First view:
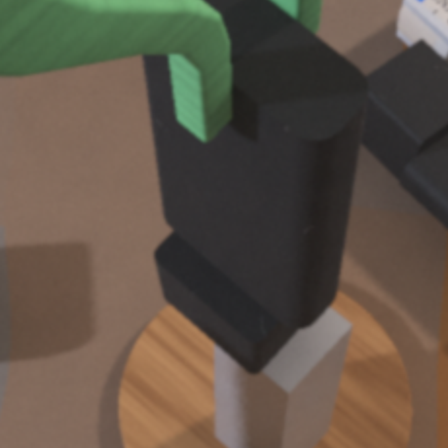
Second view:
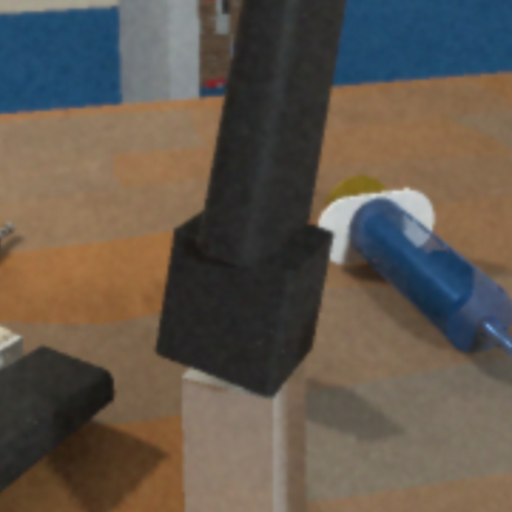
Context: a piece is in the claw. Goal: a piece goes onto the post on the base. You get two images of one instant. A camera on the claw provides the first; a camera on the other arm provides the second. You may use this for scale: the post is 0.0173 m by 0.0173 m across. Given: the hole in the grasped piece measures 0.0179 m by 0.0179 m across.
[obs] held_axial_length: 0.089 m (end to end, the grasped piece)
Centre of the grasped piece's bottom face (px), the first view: (249, 290)
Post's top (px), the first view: (283, 328)
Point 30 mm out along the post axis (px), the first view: (292, 246)
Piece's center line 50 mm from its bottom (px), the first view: (249, 182)
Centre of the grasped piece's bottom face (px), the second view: (235, 350)
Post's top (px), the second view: (245, 364)
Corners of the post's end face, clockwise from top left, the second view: (220, 332), (306, 351), (272, 400), (181, 377)
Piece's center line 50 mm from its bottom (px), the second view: (284, 73)
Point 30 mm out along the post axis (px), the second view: (244, 209)
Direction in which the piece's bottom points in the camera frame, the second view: [-0.15, 0.97, 0.19]
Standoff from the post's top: 7 mm
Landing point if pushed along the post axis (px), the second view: (235, 385)
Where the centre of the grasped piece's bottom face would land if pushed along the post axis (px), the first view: (248, 307)
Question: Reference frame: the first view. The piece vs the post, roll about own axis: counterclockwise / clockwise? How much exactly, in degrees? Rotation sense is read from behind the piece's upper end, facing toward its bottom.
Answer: 0 deg
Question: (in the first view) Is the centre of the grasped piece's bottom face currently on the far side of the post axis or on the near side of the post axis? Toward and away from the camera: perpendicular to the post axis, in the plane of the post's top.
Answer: Far side
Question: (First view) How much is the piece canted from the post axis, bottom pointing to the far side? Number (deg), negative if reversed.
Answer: 10
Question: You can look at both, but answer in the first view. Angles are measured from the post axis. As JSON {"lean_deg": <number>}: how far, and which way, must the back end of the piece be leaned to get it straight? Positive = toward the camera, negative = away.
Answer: {"lean_deg": -10}
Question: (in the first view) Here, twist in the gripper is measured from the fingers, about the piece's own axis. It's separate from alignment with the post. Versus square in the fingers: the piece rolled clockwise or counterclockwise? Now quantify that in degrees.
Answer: 0 deg
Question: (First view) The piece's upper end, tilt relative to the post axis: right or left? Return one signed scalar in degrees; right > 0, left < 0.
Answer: 0
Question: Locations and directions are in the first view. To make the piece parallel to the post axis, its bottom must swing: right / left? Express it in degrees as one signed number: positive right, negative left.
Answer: 0
